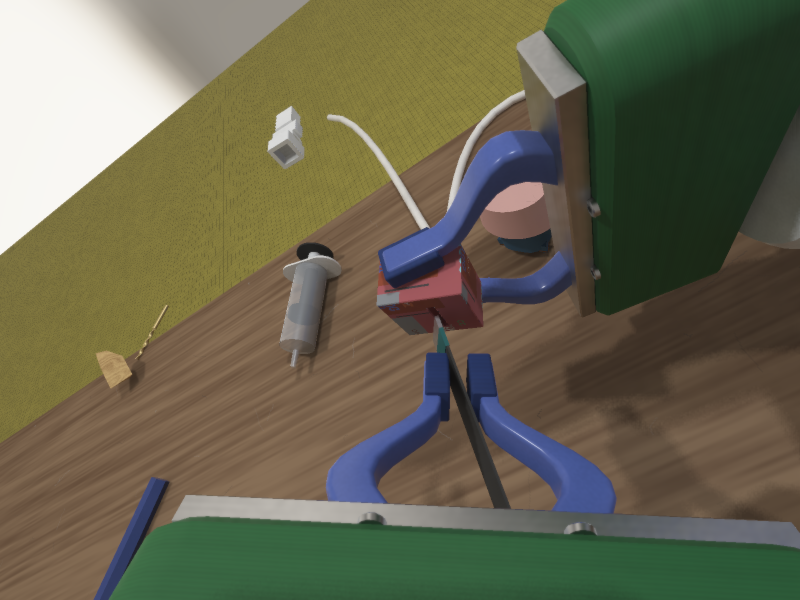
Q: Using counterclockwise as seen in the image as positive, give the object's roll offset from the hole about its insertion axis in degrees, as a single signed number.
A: -22.6
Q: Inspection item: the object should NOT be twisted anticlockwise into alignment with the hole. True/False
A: False
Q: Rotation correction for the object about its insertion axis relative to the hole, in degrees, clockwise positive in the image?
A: -22.6
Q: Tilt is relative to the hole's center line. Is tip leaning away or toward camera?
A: away
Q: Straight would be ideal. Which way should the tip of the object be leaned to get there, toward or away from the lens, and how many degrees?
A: Toward the lens, 7.5°
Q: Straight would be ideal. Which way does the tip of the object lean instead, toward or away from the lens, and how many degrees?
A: Away from the lens, 7.5°
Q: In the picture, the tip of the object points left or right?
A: left
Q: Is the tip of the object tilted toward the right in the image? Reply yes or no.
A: no
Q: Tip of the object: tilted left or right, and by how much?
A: Left by 18.2°
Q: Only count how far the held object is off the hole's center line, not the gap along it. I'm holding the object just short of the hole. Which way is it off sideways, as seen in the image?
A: Left.
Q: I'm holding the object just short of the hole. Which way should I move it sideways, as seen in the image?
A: Right.
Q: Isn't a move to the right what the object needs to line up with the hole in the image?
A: Yes
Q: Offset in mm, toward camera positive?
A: -1.9 mm
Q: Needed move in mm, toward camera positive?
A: 1.9 mm
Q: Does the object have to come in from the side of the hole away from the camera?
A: Yes
